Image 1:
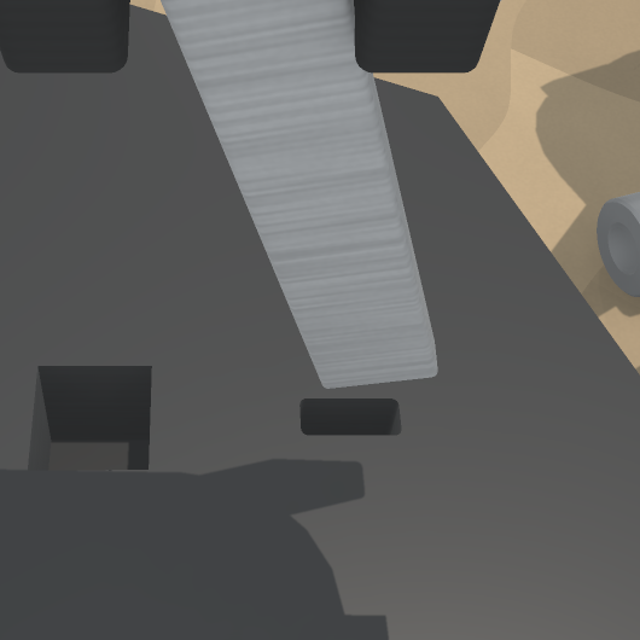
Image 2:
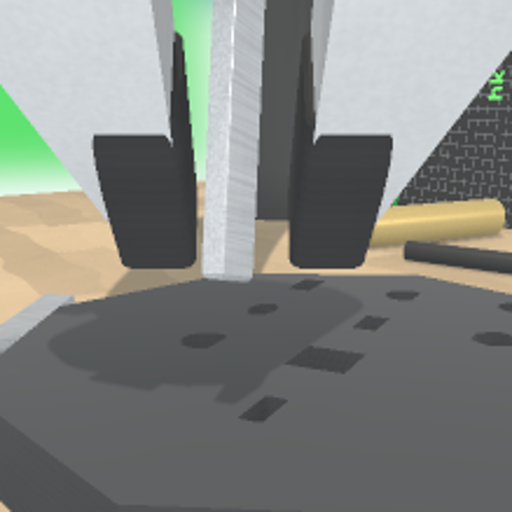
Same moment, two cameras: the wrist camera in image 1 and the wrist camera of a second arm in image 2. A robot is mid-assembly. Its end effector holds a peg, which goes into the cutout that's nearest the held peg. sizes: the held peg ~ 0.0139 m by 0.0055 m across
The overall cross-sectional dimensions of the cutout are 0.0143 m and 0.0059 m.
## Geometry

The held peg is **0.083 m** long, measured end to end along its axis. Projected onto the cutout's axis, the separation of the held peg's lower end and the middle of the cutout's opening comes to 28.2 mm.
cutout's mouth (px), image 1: (350, 416)
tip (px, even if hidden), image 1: (379, 365)
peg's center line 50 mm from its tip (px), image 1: (298, 116)
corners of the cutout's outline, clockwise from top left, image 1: (299, 398), (398, 398), (402, 435), (301, 435)
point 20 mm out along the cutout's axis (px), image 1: (366, 341)
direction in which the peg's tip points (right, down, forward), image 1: [0.23, 0.54, 0.81]
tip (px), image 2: (227, 280)
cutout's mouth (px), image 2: (263, 408)
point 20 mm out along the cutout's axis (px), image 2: (263, 322)
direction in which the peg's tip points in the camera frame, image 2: [-0.04, 1.00, 0.05]
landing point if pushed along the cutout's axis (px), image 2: (229, 401)
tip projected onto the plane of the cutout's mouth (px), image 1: (354, 472)
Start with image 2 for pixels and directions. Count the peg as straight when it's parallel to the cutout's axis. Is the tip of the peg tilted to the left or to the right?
The tip is tilted to the left.
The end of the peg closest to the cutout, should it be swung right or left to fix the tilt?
It should be swung right.
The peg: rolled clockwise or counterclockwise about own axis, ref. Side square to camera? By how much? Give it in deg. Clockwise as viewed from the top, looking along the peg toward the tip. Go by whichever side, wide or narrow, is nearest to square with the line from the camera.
clockwise, 30°
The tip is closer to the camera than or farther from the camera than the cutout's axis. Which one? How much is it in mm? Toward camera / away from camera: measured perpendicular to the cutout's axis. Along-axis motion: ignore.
farther, 4.1 mm
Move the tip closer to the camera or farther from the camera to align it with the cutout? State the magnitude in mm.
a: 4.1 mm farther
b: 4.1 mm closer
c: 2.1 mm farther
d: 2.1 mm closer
b
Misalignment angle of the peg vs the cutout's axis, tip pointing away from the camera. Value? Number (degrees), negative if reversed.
-16
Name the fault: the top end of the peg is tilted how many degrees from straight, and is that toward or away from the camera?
16 degrees away from the camera
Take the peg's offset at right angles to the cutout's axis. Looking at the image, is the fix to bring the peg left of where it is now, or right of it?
The fix is to bring it right.
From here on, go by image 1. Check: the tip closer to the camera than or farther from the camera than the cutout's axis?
closer
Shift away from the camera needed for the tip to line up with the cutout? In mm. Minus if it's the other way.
8.4
